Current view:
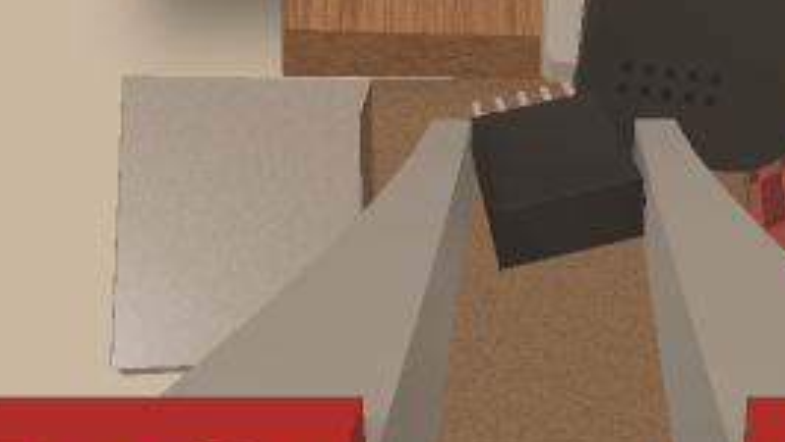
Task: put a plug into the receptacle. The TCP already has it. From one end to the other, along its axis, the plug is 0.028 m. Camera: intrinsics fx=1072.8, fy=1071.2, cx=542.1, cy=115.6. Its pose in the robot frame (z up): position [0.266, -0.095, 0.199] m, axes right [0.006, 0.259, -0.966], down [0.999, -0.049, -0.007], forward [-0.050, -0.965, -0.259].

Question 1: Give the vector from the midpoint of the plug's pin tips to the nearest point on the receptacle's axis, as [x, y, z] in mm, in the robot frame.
[-1.1, 4.9, -15.8]
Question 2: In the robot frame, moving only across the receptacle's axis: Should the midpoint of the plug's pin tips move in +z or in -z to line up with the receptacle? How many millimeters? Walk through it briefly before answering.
Move right ≈ 16.6 mm, along [-0.11, 0.31, -0.94]
Move away from the camera ≈ 0.8 mm, along [0.91, -0.34, -0.22]
z: 16.6 × -0.94 + 0.8 × -0.22 = -15.8 mm
Final answer: -z, 15.8 mm
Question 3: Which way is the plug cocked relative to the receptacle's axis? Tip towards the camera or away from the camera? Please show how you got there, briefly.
If it were straight, the plug would be seen about 20° from end-on
It's seen about 23° from end-on
Its back end leans 23 - 20 = 3° away from the camera, so its tip points towards the camera
Final answer: towards
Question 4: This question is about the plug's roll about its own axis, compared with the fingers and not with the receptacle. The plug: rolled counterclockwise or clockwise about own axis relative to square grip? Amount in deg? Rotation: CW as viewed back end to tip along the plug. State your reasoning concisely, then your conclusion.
Across its tip, its midline runs from (474, 116) to (570, 94)
Square in the fingers, that would run from (473, 108) to (571, 102)
So it's rolled about 10° counterclockwise
Final answer: counterclockwise, 10°
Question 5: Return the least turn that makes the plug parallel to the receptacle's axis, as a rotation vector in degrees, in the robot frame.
[9, -4, 1]
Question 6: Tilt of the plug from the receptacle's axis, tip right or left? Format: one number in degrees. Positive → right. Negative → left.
-10
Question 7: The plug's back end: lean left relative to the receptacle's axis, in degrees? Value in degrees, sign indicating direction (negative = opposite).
-10
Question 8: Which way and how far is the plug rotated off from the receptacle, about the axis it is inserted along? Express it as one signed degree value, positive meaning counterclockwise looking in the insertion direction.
+19°
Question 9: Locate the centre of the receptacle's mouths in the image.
(670, 84)
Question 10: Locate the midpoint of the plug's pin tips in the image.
(523, 105)
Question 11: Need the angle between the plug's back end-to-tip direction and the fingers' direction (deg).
10°
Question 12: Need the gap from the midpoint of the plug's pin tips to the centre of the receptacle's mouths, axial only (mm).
3.4 mm
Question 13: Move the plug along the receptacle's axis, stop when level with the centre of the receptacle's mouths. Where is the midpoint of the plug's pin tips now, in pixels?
(523, 95)
